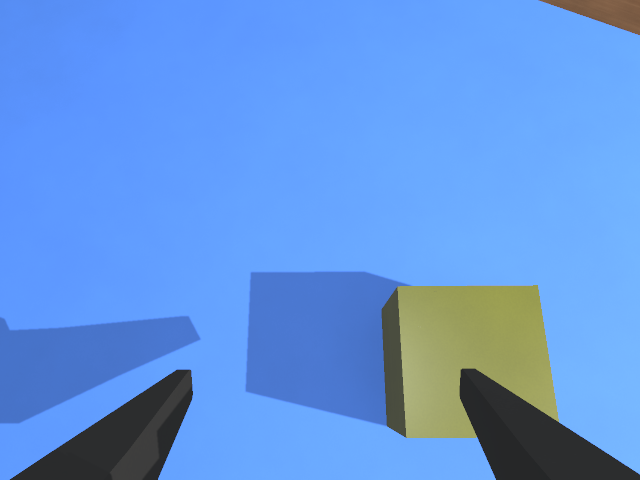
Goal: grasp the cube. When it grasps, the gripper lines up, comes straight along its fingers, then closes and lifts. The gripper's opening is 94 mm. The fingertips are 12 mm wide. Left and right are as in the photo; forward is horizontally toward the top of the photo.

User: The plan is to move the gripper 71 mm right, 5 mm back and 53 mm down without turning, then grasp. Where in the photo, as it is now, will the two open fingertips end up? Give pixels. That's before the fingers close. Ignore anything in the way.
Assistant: [378, 394] and [586, 394]

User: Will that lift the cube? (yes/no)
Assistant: yes

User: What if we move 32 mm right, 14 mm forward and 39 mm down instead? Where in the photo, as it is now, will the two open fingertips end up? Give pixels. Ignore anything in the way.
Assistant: [290, 350] and [504, 350]

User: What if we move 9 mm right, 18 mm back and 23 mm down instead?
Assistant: [229, 431] and [472, 430]

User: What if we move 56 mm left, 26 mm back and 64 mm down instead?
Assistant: [105, 442] and [305, 442]

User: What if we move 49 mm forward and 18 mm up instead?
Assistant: [189, 234] and [461, 233]

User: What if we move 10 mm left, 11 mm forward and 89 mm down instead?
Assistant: [219, 363] and [393, 363]

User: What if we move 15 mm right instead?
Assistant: [235, 382] and [504, 381]

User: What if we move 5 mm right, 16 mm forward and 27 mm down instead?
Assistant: [225, 343] and [450, 342]

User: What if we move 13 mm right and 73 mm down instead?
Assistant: [258, 384] and [445, 384]
